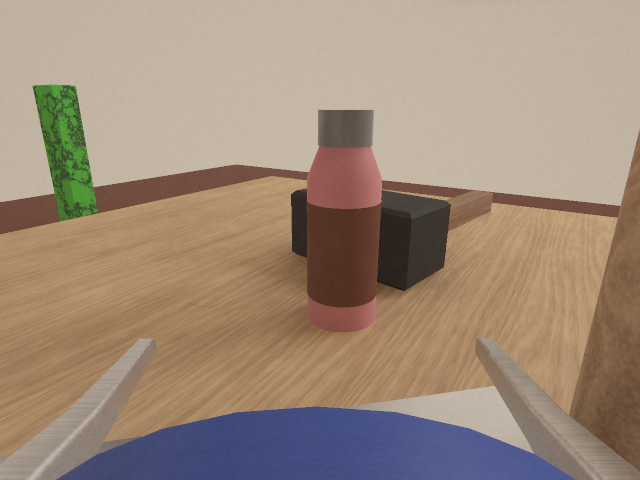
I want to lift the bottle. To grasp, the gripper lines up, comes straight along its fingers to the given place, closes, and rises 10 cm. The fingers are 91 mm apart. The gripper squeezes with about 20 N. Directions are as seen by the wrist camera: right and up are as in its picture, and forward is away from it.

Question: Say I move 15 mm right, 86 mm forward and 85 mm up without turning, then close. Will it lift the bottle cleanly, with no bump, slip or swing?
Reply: Yes

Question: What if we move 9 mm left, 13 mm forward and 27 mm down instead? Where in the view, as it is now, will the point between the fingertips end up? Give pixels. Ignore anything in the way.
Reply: (290, 417)
